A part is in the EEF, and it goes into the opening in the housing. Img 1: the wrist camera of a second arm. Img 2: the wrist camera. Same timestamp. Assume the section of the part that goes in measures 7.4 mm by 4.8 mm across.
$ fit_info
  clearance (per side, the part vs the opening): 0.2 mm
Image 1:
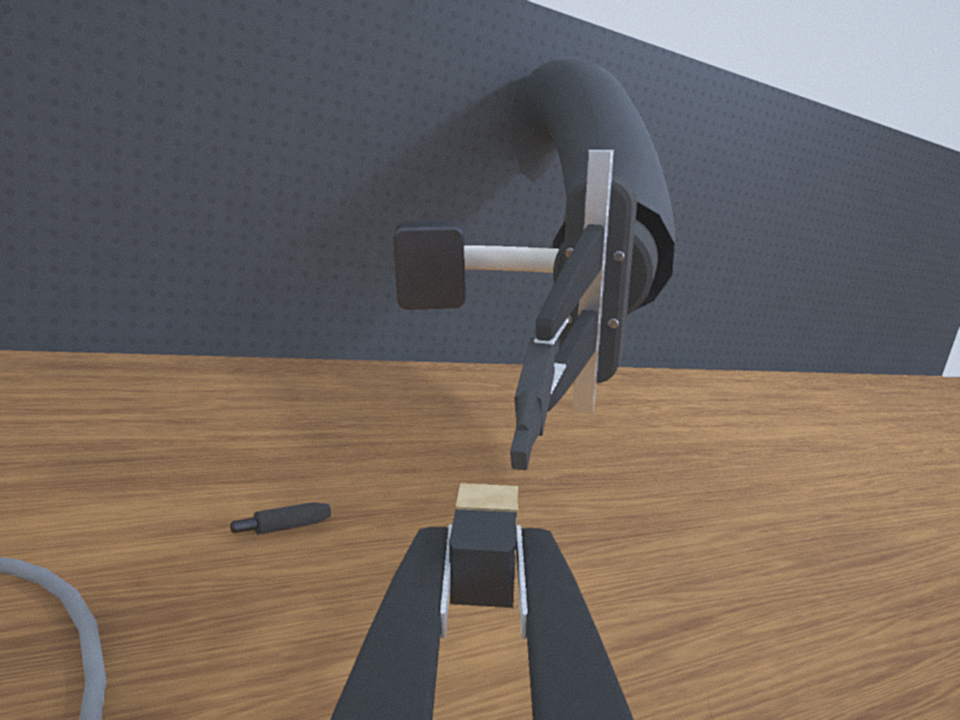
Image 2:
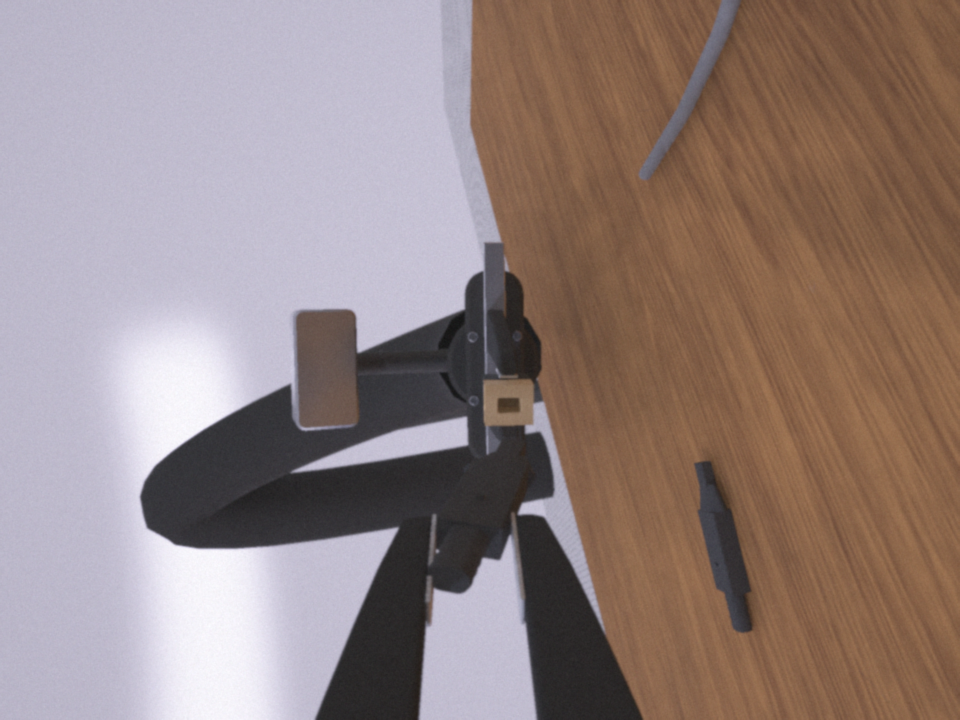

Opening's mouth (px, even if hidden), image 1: (488, 514)
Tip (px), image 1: (518, 460)
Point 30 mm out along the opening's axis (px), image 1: (495, 455)
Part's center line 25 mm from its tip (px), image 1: (531, 405)
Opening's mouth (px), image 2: (509, 405)
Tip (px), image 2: (514, 446)
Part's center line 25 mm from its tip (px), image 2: (495, 484)
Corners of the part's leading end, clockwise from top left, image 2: (502, 437), (526, 440), (525, 455), (501, 452)
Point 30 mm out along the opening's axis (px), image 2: (515, 427)
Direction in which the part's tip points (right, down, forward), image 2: [0.24, -0.27, 0.93]
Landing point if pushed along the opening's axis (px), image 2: (508, 424)
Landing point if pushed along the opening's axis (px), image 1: (516, 514)

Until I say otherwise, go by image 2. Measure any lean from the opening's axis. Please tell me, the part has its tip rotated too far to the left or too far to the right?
Too far to the right.

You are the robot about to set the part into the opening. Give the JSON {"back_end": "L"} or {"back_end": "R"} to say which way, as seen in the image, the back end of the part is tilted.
{"back_end": "L"}

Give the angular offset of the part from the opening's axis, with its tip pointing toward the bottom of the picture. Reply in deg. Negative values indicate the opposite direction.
-8

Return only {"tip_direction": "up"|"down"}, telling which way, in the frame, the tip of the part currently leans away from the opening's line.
{"tip_direction": "up"}

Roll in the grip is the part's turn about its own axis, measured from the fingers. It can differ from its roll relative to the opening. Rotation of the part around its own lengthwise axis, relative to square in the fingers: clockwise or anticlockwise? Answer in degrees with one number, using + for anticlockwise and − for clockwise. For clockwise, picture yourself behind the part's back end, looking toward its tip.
-3

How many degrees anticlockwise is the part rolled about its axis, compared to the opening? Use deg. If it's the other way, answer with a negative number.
-4

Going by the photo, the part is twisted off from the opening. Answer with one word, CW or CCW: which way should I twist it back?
CCW

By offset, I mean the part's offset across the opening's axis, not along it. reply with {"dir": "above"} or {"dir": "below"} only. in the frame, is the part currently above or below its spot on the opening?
{"dir": "below"}

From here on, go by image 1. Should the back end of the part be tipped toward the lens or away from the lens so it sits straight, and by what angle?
Away from the lens, 16°

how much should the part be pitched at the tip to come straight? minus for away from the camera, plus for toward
+16°
